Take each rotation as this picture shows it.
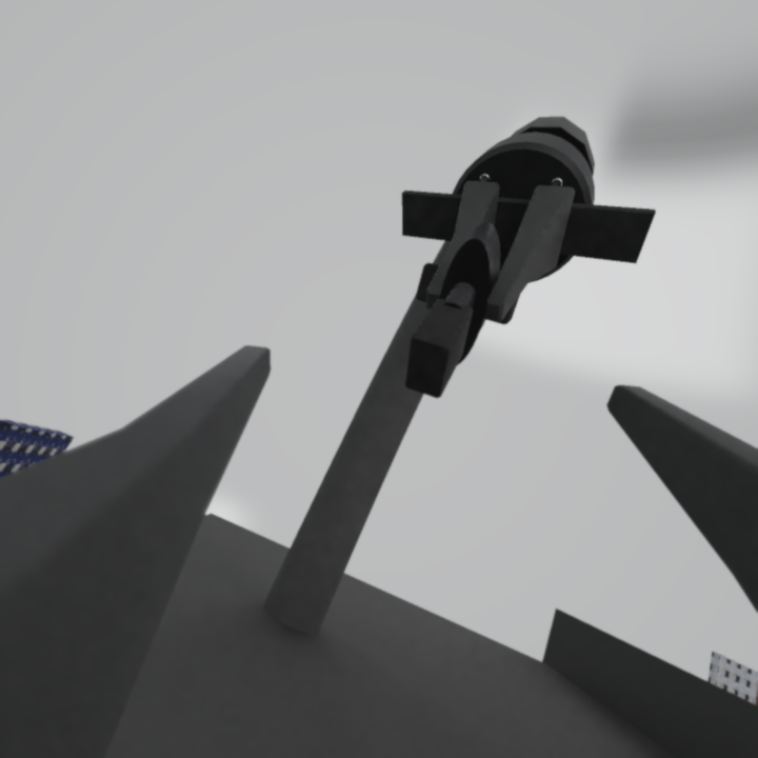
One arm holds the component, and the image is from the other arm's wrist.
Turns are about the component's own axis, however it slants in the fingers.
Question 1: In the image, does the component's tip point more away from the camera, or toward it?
Toward
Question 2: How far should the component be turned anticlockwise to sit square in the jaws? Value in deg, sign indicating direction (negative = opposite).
+6
